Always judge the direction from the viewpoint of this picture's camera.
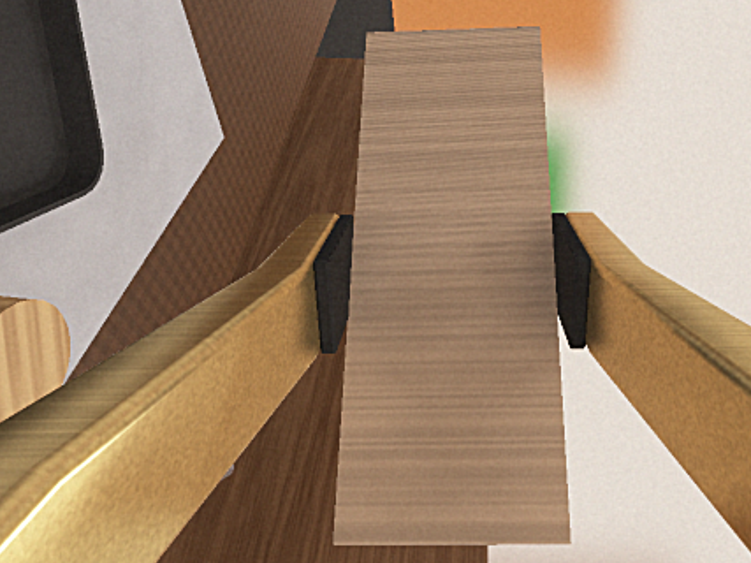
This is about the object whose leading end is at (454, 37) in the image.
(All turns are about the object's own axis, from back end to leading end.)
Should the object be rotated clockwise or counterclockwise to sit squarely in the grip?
clockwise

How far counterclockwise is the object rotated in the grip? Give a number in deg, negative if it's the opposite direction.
+4
